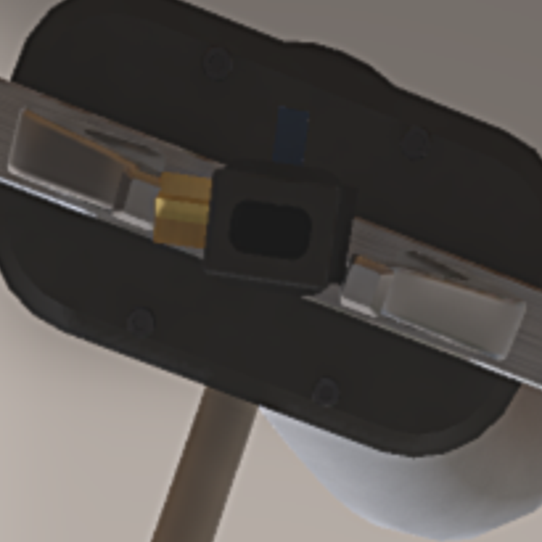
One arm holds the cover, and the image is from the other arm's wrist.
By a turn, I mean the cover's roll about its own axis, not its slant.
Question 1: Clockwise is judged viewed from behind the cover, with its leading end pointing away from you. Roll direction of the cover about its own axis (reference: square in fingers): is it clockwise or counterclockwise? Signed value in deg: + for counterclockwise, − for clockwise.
-12

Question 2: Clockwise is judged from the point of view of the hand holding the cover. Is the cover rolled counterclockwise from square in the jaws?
no
